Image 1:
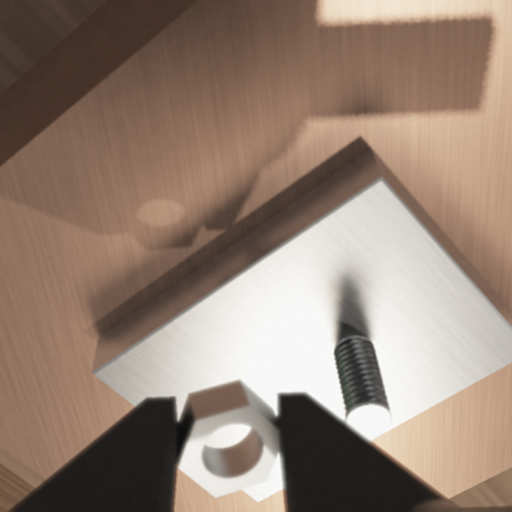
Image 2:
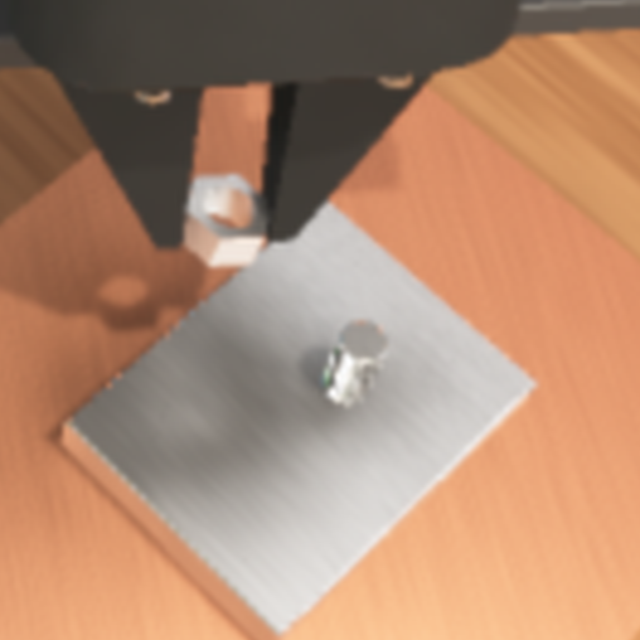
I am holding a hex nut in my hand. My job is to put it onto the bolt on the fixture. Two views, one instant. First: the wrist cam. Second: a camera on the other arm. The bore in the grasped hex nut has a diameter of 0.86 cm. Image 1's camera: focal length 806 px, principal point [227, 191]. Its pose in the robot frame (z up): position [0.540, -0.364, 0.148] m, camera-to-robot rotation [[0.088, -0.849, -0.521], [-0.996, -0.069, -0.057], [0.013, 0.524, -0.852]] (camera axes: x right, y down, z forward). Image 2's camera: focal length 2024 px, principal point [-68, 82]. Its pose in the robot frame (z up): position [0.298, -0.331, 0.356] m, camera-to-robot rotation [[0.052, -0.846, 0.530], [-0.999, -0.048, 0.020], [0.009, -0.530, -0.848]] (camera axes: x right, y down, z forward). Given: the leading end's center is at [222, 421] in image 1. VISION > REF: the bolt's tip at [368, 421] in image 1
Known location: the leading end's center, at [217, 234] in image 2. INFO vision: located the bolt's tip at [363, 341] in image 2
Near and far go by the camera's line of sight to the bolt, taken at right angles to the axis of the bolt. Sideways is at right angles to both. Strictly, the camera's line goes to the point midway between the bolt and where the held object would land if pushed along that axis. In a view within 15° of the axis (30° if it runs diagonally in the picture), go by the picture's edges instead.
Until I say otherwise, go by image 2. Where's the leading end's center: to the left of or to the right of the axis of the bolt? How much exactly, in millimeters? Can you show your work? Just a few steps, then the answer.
Leading end at [217, 234], bolt at [363, 341]
Gap along the axis ≈ 12.5 mm
Pushed straight on, it lands at [207, 269]
Its miss has a component of 171.3 px to the left
Scale that way ≈ 6.21 px/mm
Offset = 171.3 / 6.21 = 27.6 mm
Answer: 27.6 mm left

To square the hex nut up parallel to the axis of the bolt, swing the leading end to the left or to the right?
right

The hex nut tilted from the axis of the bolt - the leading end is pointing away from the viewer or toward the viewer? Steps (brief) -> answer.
Leading end at [217, 234]
10 mm back along its center line: [235, 193]
If it were straight, that would be at [225, 204]
The difference has a component of 14.5 px away from the viewer
At about 5.53 px/mm, that's 14.5 / 5.53 = 2.6 mm
Its tail end leans asin(2.6 / 10) = 15° that way, so its leading end points toward the viewer
Answer: toward

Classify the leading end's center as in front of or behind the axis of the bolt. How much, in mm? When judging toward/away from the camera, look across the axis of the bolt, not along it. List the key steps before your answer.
Image 2: leading end at [217, 234], bolt at [363, 341]
Image 1: leading end at [222, 421], bolt at [368, 421]
Let g be the gap along the axis, d the offset away from image 2's camera, and s the offset to the right in image 2
s ≈ -27.6 mm
In image 2 it looks 5.9 mm out along the axis: 0.46 g + 0.88 d + 0.08 s = 5.9
In image 1 it looks -3.3 mm out along the axis: 0.75 g - 0.52 d + 0.41 s = -3.3
Solving: g = 12.5 mm, d = 2.7 mm
Answer: 2.7 mm behind
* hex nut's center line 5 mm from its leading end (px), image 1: [229, 443]
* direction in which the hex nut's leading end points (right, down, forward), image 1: [-0.19, -0.33, 0.92]
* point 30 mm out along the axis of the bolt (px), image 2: [401, 257]
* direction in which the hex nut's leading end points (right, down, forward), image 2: [-0.18, 0.69, 0.70]
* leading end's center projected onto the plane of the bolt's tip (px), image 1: [222, 359]

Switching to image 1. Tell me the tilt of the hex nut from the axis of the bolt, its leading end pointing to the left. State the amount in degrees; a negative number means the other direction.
12

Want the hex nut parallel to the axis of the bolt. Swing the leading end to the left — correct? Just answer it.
no
